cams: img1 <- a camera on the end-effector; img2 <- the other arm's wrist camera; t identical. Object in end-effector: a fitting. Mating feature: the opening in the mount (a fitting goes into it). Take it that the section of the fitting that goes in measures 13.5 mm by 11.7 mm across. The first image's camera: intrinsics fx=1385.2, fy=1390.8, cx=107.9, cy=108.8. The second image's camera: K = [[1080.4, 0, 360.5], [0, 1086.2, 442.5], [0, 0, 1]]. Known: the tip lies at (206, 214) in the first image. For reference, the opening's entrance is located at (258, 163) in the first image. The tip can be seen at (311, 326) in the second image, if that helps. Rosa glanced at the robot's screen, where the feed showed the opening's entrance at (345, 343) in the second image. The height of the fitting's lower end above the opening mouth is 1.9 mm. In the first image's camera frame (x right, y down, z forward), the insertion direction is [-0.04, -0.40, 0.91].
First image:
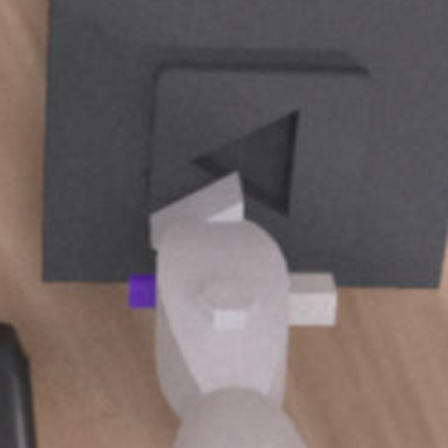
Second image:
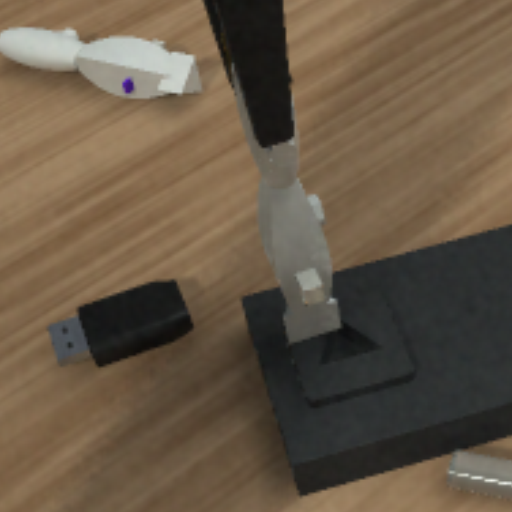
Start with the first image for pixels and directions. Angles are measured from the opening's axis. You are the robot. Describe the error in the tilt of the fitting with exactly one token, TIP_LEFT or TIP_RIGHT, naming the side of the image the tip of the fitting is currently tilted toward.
TIP_RIGHT
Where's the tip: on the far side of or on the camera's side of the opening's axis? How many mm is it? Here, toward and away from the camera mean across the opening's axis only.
4.4 mm to the far side
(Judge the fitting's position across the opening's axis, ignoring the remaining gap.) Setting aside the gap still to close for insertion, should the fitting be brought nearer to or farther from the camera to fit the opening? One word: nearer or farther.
nearer
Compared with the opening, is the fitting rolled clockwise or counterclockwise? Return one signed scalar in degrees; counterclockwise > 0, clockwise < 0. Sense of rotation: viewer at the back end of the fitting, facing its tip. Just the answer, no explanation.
3
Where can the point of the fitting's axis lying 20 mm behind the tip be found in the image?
(217, 292)
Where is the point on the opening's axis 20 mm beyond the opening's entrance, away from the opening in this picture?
(281, 235)
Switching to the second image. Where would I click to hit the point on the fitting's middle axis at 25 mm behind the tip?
(294, 246)
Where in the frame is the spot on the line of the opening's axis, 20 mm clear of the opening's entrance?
(336, 283)
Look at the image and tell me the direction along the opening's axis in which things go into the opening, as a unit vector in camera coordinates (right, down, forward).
[0.10, 0.61, 0.79]
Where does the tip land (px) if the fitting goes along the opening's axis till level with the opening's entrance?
(312, 331)
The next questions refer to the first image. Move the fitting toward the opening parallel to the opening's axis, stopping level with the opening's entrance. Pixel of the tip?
(205, 207)
